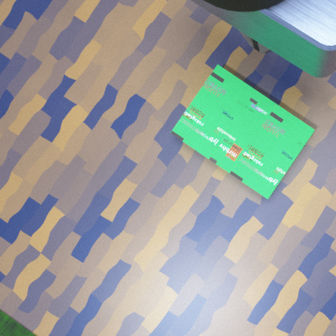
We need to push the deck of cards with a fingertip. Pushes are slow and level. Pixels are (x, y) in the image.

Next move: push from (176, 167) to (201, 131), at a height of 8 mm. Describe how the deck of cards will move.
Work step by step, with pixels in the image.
In the image, it goes mostly up.
The center of mass is at (243, 132).
The push's line passes left of the center of mass.
Pushing up, left of the center of mass, turns it clockwise.
Answer: It slides, and turns clockwise by about 15° (seen from above).
